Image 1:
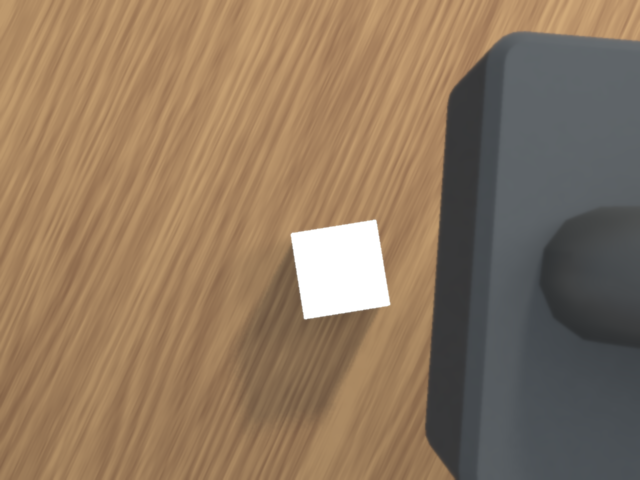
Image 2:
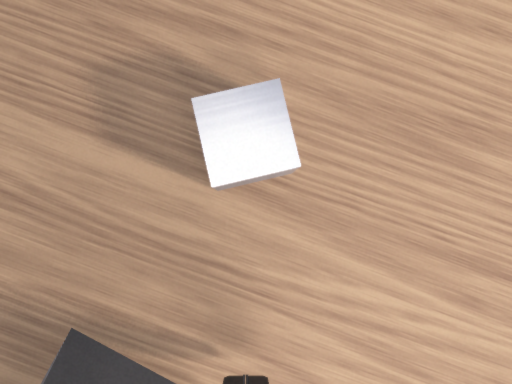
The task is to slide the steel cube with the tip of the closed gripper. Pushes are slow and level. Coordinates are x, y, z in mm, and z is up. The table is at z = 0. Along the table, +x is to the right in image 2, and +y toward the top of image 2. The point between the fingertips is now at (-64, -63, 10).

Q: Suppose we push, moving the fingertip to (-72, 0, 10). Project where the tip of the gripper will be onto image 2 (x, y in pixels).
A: (220, 174)

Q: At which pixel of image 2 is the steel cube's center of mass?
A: (246, 139)

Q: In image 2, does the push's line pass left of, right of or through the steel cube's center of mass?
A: Left of it

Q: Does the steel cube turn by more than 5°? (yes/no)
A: yes
